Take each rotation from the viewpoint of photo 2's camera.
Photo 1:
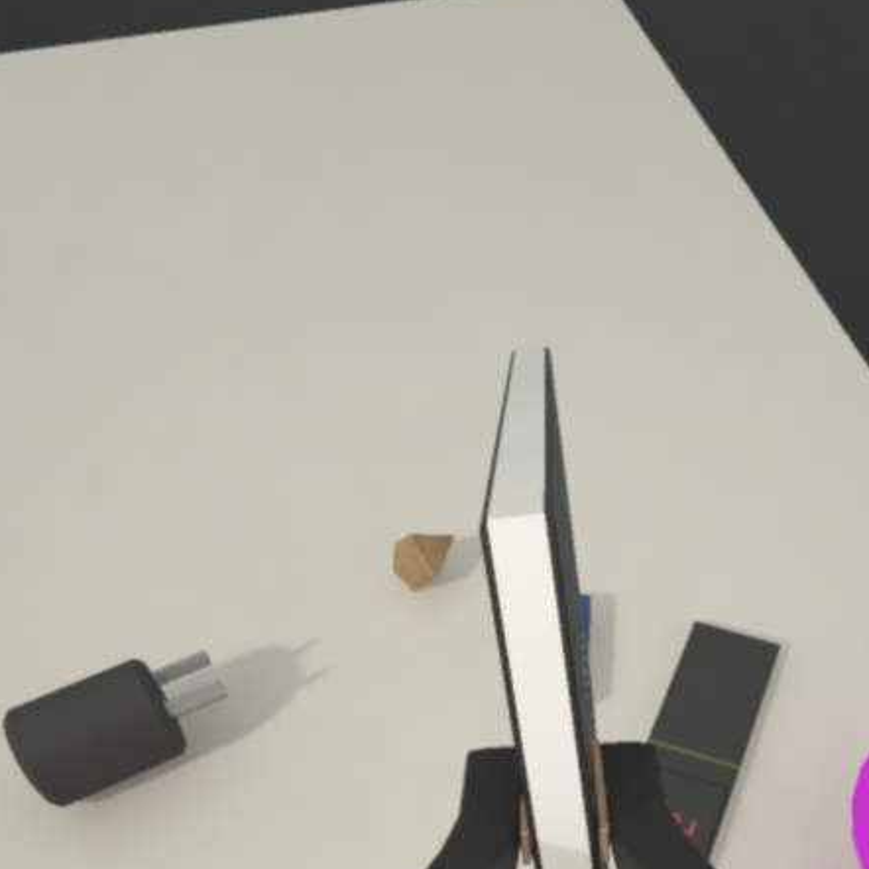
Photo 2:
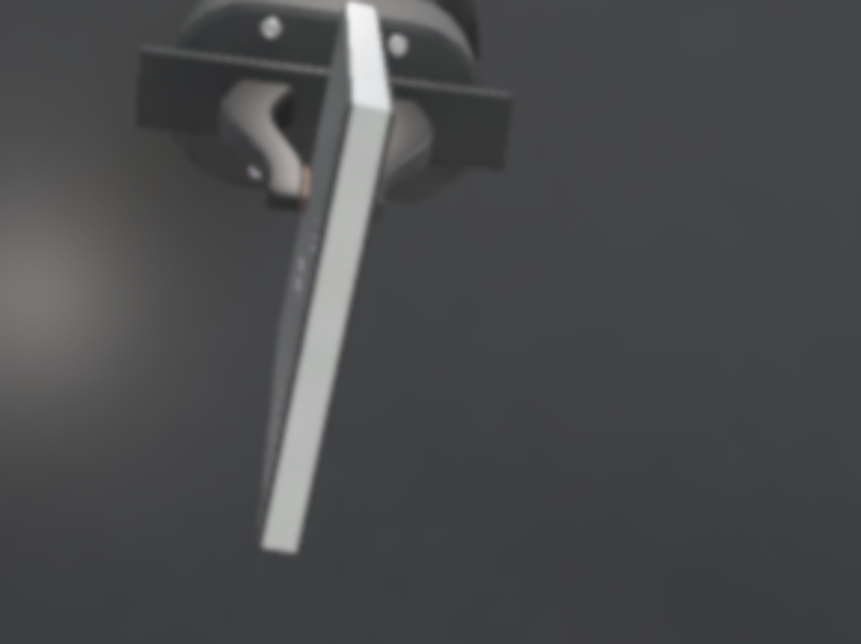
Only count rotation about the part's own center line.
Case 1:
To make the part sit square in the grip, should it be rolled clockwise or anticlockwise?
anticlockwise

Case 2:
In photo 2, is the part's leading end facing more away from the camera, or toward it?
toward
